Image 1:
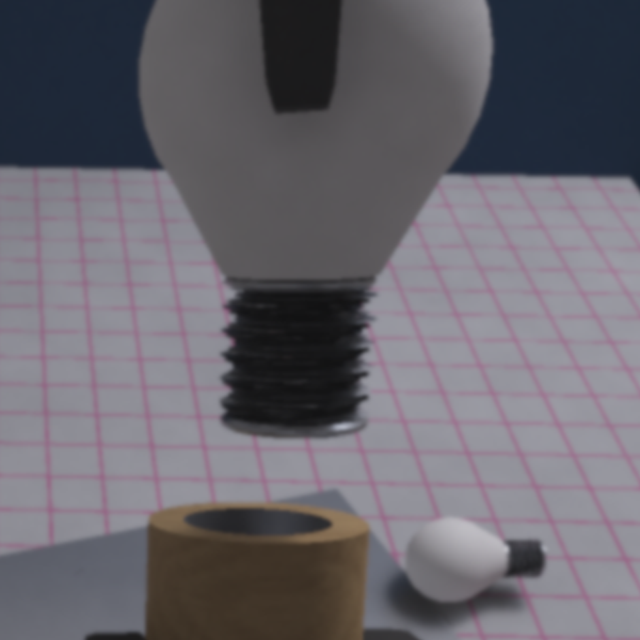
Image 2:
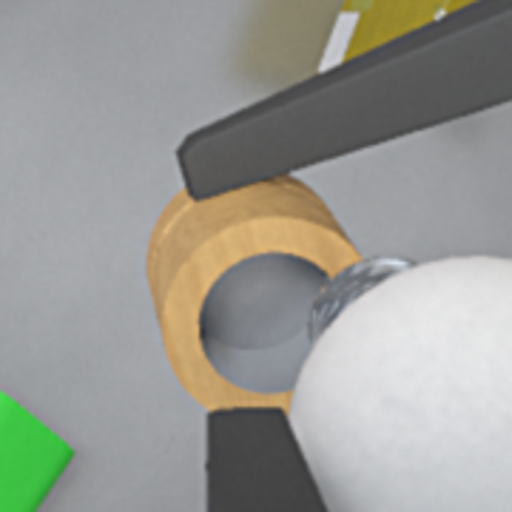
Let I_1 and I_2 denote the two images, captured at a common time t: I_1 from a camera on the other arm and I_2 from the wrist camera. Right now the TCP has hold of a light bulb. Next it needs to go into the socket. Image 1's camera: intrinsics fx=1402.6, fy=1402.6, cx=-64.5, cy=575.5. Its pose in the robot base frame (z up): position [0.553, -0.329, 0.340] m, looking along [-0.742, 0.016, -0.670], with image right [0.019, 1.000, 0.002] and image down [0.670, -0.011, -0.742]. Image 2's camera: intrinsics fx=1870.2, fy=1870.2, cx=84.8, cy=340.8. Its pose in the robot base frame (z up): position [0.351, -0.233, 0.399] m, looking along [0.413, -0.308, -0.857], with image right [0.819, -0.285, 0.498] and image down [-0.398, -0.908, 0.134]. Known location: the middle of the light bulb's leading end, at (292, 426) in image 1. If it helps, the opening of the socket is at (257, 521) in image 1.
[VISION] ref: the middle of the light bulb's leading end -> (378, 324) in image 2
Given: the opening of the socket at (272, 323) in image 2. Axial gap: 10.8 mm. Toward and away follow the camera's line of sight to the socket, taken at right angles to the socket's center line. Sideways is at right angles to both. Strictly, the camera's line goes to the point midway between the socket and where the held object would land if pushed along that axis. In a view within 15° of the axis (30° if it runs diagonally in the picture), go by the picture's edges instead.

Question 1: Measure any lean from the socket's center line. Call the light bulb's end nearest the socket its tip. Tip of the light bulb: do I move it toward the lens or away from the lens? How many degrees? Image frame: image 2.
Away from the lens, 2°

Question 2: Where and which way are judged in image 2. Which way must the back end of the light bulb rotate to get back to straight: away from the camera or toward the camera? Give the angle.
Toward the camera, 2°

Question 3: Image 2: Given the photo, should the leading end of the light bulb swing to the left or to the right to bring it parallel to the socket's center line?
right
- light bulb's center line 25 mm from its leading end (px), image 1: (306, 147)
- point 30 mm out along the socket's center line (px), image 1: (271, 216)
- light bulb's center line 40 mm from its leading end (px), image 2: (510, 488)
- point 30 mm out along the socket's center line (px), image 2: (320, 430)
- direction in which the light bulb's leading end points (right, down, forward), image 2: [-0.10, -0.31, 0.95]
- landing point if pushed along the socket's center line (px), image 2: (357, 291)
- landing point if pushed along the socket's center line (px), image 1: (286, 538)

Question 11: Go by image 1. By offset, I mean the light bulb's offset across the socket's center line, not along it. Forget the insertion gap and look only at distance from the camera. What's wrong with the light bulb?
Too close to the camera.

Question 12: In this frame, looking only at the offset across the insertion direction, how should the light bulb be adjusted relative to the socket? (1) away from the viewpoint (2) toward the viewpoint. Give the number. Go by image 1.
1
